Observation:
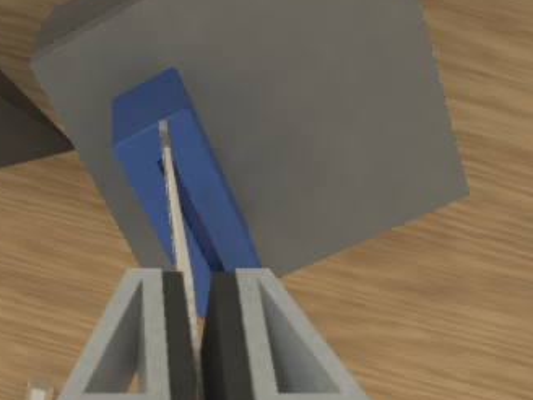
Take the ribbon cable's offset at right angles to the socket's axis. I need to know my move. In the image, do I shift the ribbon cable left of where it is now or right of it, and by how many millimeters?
Right of it, 3 mm
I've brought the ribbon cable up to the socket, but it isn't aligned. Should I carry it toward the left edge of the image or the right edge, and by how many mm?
The right edge, 3 mm
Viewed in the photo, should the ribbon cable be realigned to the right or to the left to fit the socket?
Right
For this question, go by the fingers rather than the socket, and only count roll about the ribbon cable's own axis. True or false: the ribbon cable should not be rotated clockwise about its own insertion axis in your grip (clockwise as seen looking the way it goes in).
False
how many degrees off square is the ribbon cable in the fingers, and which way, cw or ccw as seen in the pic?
9° ccw
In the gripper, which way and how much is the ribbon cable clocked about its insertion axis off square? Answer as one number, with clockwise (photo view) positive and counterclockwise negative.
-9°
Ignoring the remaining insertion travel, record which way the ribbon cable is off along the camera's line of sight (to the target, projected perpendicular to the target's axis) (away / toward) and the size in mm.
Toward, 9 mm
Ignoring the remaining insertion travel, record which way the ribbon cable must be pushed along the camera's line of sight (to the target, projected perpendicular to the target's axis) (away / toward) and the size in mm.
Away, 9 mm
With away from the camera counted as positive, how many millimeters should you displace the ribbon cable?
9 mm
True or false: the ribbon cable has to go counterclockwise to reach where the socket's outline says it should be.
True.
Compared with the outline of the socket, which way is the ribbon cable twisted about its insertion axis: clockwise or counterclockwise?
It's twisted clockwise.
